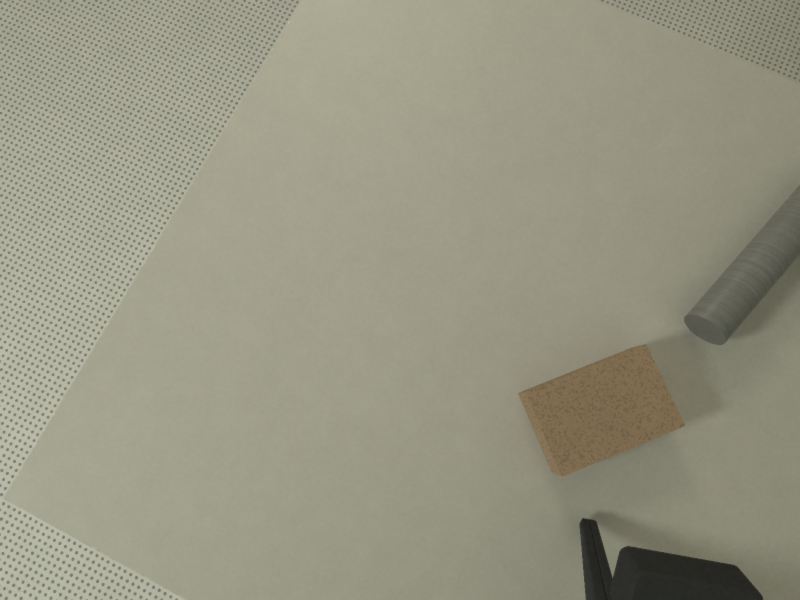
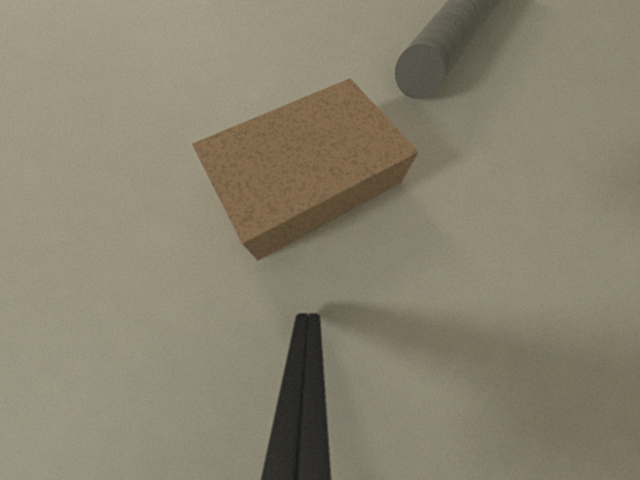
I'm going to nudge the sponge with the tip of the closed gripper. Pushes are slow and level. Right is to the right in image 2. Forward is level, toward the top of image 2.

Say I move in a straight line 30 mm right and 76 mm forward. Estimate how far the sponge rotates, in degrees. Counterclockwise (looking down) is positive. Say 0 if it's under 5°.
13
